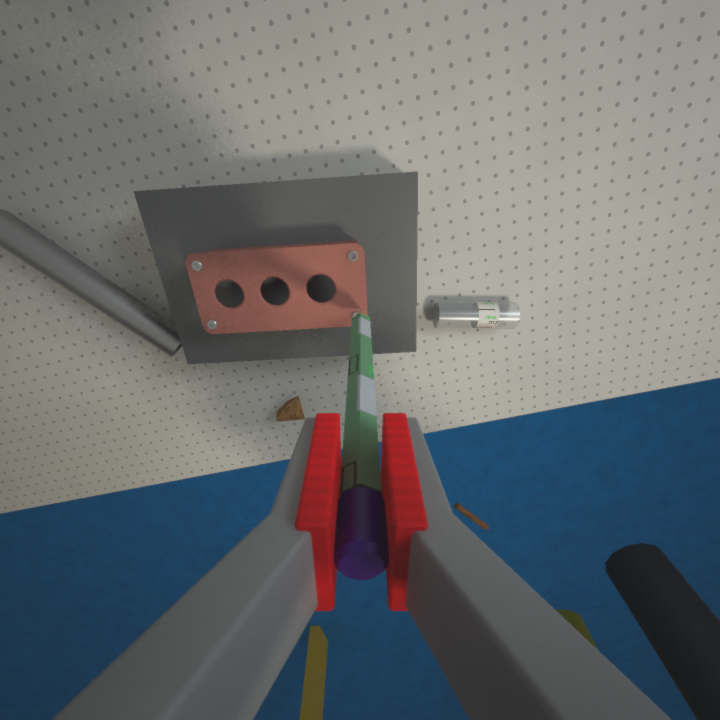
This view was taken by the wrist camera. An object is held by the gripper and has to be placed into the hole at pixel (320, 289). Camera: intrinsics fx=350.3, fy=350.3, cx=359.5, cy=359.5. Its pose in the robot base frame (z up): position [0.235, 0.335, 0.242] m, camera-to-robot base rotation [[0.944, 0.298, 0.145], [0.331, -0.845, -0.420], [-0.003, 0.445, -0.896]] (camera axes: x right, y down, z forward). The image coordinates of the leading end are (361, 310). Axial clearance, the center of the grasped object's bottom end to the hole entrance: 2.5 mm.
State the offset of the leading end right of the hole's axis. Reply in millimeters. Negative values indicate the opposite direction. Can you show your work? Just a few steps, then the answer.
Leading end at (361, 310), hole at (320, 289)
Gap along the axis ≈ 2.5 mm
Pushed straight in, it lands at (361, 309)
Its miss has a component of 43.6 px right
Scale that way ≈ 2.04 px/mm
Offset = 43.6 / 2.04 = 21.4 mm
Answer: 21.4
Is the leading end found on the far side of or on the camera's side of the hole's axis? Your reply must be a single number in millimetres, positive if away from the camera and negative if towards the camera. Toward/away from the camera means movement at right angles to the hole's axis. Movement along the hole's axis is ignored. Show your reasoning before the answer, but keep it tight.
Leading end at (361, 310), hole at (320, 289)
Gap along the axis ≈ 2.5 mm
Pushed straight in, it lands at (361, 309)
Its miss has a component of 11.7 px away from the camera
Scale that way ≈ 1.97 px/mm
Offset = 11.7 / 1.97 = 5.9 mm
Answer: 5.9
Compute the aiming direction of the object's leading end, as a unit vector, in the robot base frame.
[0.00, 0.00, -1.00]
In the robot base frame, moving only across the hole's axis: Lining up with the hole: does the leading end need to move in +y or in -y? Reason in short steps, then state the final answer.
Move right ≈ -21.4 mm, along [0.99, 0.14, 0.00]
Move away from the camera ≈ -5.9 mm, along [0.14, -0.99, 0.00]
y: -21.4 × 0.14 + -5.9 × -0.99 = 2.8 mm
Answer: +y
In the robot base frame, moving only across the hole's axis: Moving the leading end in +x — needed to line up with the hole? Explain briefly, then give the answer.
Move right ≈ -21.4 mm, along [0.99, 0.14, 0.00]
Move away from the camera ≈ -5.9 mm, along [0.14, -0.99, 0.00]
x: -21.4 × 0.99 + -5.9 × 0.14 = -22.0 mm
Answer: No
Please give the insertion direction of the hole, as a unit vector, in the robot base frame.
[0.00, 0.00, -1.00]
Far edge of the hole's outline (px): (318, 303)
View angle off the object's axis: 18 degrees
